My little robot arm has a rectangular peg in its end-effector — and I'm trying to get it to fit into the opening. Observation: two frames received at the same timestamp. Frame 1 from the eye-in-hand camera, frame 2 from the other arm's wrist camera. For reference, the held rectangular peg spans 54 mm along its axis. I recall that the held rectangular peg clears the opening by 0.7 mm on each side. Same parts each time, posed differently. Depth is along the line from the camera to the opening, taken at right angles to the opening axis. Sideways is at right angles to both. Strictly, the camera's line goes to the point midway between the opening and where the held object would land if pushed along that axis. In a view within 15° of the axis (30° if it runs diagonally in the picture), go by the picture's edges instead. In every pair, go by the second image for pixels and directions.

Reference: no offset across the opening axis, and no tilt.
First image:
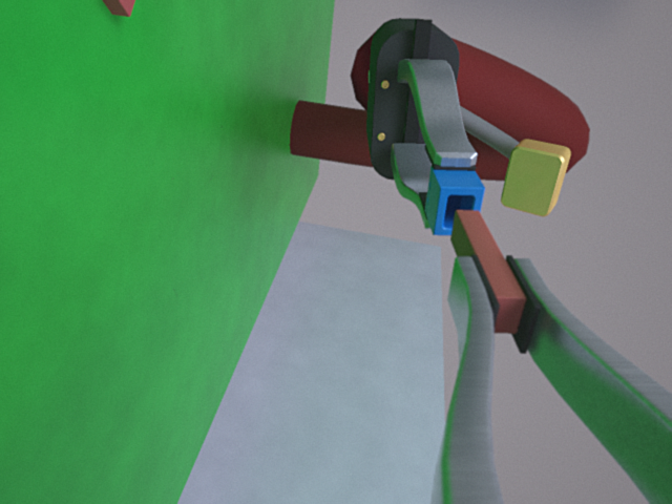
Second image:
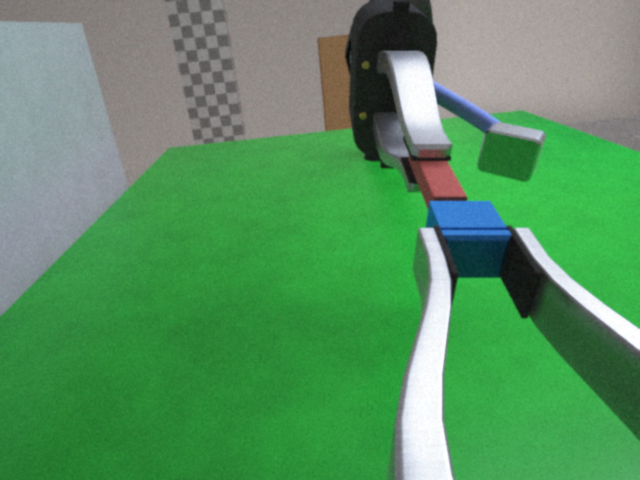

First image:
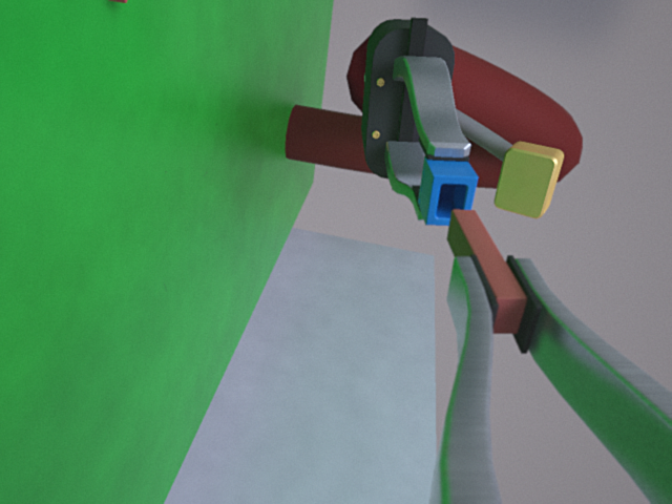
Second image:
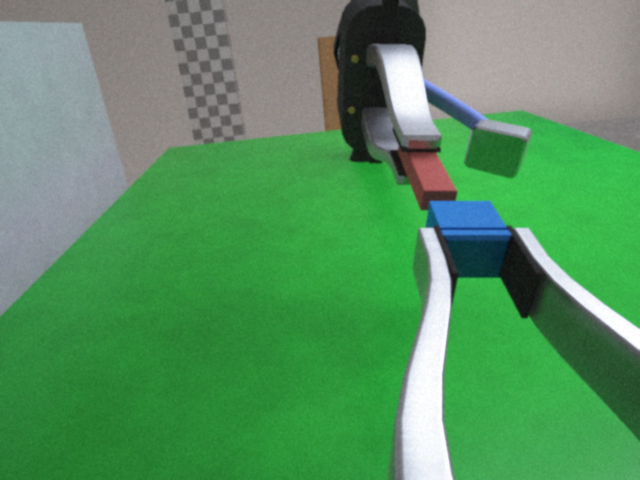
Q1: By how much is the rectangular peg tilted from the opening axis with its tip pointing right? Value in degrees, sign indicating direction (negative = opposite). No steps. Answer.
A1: +1
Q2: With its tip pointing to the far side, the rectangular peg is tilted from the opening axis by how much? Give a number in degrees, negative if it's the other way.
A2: +3
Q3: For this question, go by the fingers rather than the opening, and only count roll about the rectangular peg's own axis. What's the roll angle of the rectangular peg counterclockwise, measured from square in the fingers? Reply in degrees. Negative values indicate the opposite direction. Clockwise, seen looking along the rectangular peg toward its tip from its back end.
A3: 0
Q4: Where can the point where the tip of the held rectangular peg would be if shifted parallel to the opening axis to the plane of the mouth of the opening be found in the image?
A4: [446, 217]

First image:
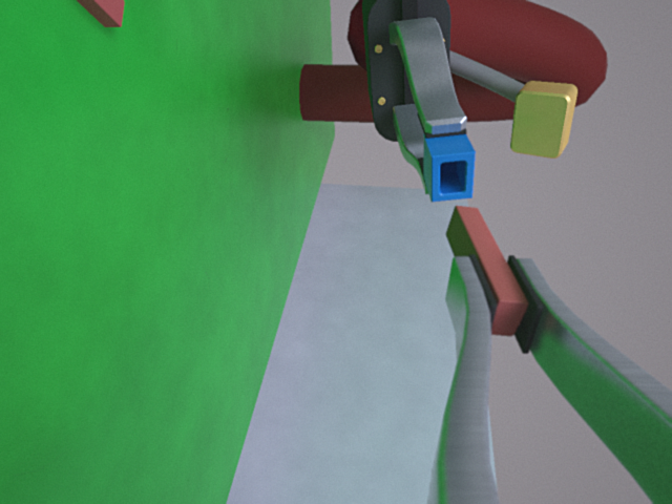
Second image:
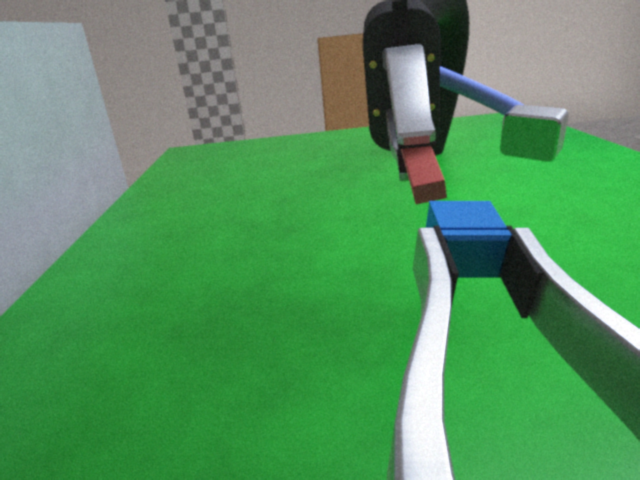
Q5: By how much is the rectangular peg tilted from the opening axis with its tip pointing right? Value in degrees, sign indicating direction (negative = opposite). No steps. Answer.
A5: -2
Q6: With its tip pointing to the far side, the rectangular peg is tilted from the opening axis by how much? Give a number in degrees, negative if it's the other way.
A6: +1
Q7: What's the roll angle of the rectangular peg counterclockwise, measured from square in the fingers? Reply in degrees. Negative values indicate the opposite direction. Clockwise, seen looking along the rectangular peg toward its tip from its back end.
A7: -7
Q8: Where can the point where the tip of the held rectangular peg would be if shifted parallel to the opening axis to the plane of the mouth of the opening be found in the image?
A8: [443, 225]

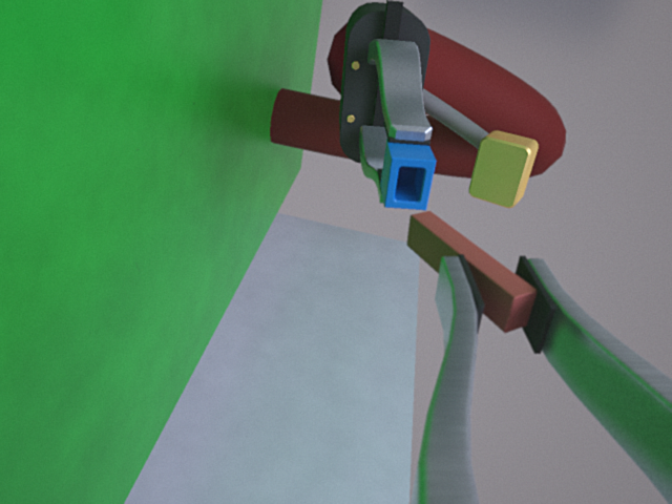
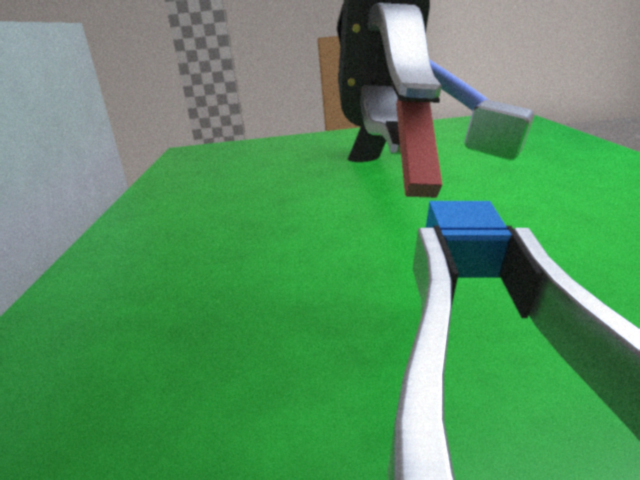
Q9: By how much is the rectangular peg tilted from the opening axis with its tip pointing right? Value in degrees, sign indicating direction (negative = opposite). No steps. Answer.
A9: -12
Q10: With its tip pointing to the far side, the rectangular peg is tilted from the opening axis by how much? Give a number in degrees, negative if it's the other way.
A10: +23
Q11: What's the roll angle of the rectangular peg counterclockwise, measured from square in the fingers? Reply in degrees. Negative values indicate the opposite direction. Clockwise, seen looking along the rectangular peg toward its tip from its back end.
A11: 0
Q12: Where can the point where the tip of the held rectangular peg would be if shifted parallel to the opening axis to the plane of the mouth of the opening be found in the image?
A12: [433, 216]

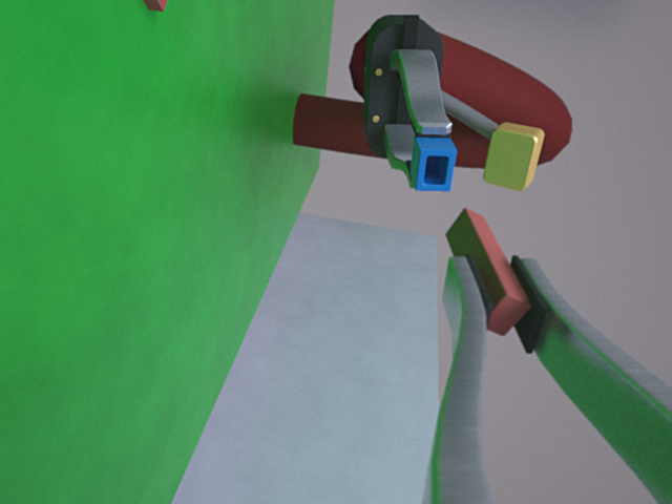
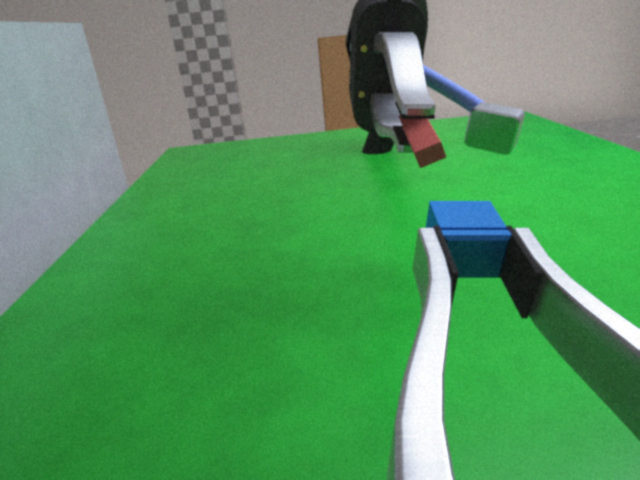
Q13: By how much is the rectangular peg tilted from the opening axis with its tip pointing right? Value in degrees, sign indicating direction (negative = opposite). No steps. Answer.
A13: 0
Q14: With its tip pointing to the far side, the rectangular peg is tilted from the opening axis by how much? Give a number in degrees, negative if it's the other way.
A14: 0
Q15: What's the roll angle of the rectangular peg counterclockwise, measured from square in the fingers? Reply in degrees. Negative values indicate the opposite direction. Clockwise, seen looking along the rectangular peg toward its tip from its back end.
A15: -25
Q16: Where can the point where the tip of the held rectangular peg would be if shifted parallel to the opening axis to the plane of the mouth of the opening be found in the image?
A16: [463, 221]
